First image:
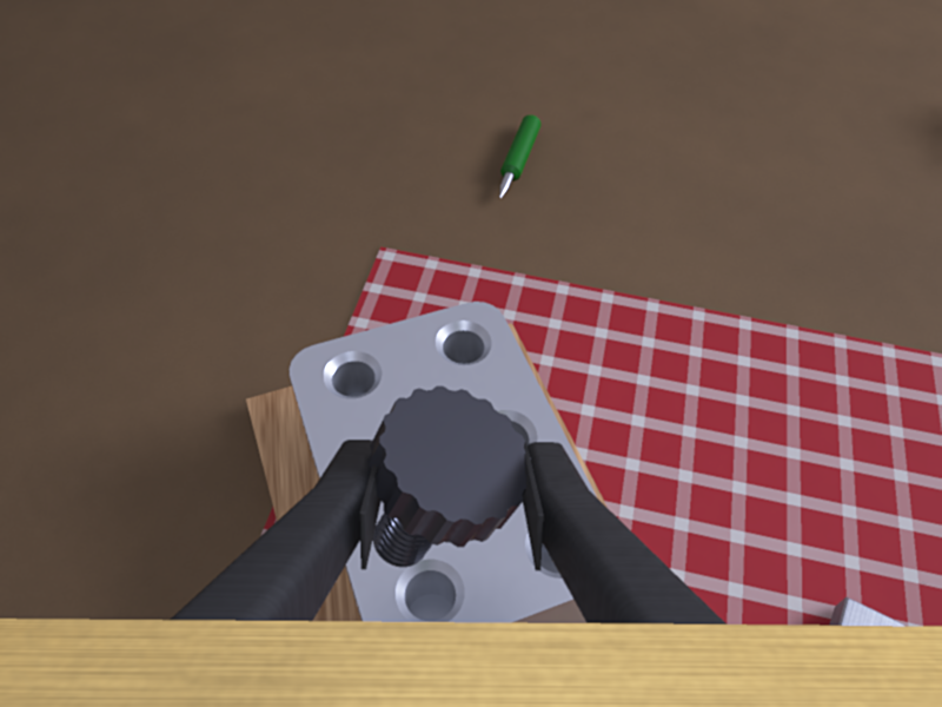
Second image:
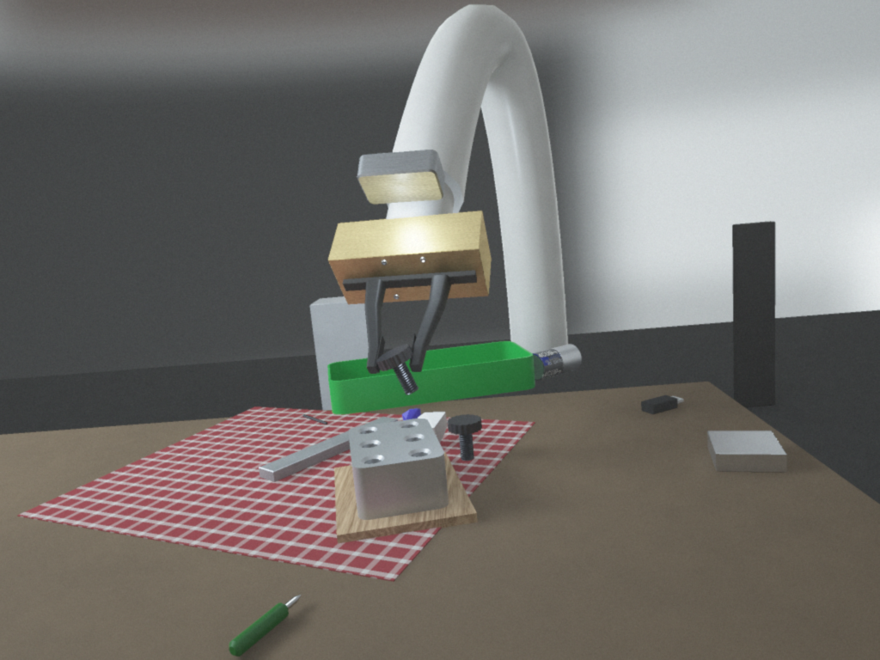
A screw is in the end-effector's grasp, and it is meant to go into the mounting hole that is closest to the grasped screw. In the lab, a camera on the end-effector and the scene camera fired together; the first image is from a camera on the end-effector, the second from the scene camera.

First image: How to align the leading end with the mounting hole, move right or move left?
Right

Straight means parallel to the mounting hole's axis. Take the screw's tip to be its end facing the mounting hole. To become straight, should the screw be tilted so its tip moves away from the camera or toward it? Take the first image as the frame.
It should be tilted so its tip moves away from the camera.

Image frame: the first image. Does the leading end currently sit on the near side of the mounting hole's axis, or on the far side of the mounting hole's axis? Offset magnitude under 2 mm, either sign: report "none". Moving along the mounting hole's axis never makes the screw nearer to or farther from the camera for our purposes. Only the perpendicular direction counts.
none
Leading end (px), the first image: x=399, y=542
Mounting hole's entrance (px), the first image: x=430, y=592
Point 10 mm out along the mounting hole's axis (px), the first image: x=429, y=576
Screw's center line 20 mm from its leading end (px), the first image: x=430, y=493
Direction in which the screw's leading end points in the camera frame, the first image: [-0.36, 0.63, 0.69]
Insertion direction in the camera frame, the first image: [-0.03, 0.59, 0.81]
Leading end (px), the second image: x=412, y=391
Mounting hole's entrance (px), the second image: x=408, y=424
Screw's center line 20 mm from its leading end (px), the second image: x=401, y=369
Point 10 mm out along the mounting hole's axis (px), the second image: x=407, y=412
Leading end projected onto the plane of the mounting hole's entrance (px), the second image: x=415, y=424
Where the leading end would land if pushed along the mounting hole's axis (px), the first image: x=404, y=589

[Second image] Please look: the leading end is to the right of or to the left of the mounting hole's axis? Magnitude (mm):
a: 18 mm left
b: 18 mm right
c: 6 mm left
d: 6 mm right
d

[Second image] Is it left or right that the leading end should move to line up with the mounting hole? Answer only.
Left
